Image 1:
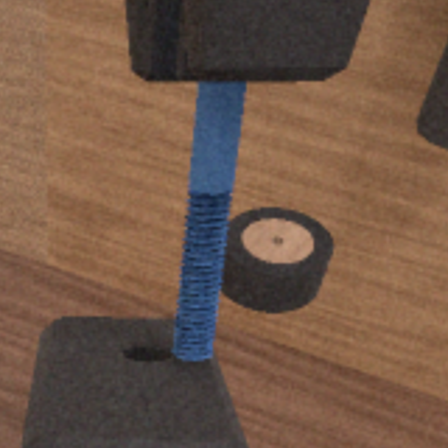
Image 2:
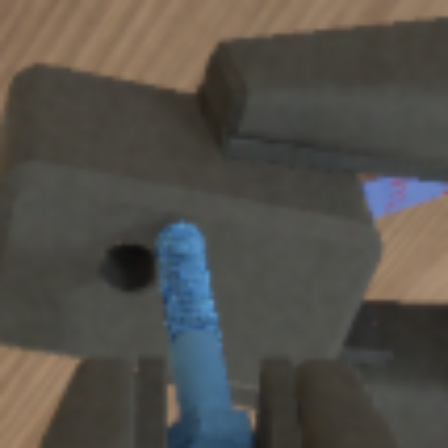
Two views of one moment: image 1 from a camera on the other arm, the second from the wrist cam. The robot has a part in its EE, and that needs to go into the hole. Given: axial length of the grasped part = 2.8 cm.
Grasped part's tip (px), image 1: (192, 353)
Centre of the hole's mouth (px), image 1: (146, 351)
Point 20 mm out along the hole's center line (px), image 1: (165, 132)
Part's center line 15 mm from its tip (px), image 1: (210, 188)
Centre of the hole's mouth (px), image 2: (129, 269)
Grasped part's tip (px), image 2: (179, 242)
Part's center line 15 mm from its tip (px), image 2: (195, 350)
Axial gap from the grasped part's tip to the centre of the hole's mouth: 1.1 mm
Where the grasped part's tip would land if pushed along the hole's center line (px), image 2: (178, 235)
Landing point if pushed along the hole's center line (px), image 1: (190, 364)

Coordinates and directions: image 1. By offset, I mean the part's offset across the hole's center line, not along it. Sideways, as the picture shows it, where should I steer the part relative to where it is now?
Further left

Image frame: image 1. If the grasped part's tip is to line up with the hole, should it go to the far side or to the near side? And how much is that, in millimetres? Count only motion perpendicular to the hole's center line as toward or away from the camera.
Far side, 2.8 mm
